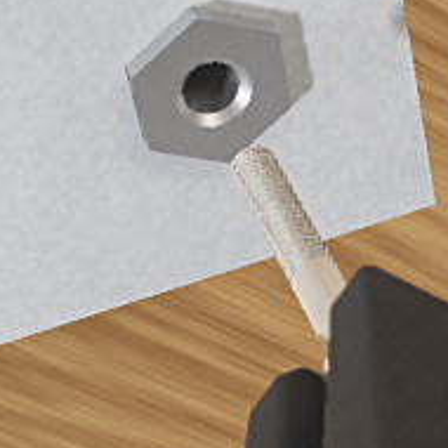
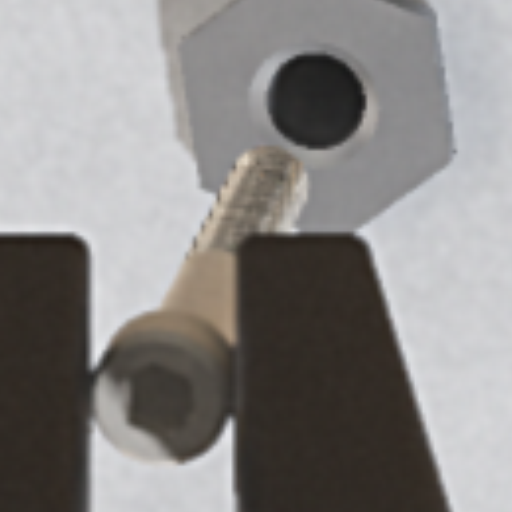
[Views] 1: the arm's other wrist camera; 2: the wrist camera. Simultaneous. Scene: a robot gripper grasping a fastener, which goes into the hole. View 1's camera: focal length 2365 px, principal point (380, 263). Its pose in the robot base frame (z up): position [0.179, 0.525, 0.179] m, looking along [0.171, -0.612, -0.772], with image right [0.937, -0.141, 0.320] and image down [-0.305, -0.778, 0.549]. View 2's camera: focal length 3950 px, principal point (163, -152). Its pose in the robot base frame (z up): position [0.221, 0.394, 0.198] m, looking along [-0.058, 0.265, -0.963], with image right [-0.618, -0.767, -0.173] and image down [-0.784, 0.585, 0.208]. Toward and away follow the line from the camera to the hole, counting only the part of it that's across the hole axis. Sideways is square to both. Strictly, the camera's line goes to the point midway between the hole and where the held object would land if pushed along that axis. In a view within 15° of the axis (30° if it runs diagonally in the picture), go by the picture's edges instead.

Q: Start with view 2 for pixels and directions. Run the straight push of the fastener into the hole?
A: Yes. It's lined up and straight, so slide it straight in.
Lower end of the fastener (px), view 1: (253, 164)
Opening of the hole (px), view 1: (213, 92)
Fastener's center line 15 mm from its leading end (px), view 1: (324, 295)
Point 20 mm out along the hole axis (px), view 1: (300, 254)
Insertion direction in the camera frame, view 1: [-0.32, -0.55, 0.77]
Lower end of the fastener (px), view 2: (270, 181)
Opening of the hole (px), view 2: (313, 105)
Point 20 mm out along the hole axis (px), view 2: (236, 257)
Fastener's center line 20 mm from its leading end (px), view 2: (181, 355)
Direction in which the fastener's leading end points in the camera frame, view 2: [0.17, -0.21, 0.96]
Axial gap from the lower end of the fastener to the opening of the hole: 9.9 mm
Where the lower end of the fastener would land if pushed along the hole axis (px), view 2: (306, 110)
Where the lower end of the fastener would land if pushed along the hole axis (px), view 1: (212, 88)
